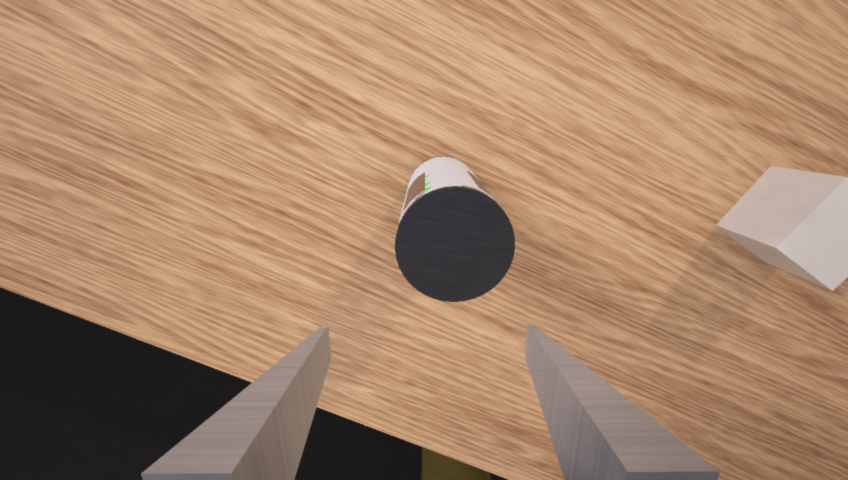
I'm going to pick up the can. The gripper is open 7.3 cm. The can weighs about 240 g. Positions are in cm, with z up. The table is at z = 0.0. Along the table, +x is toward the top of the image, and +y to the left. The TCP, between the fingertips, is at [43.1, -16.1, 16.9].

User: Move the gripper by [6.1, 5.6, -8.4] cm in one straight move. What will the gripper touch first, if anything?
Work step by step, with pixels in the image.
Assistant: Path of the gripper's tip: [427, 340] to [322, 152]
Height above the table: 16.9 cm to 8.5 cm
After 5.1 cm, a finger hits the can at [456, 230].
Answer: The can

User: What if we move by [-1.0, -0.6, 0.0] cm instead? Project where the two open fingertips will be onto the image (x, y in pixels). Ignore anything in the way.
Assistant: [348, 364] and [539, 363]

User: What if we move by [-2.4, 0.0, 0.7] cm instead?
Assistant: [330, 406] and [524, 405]
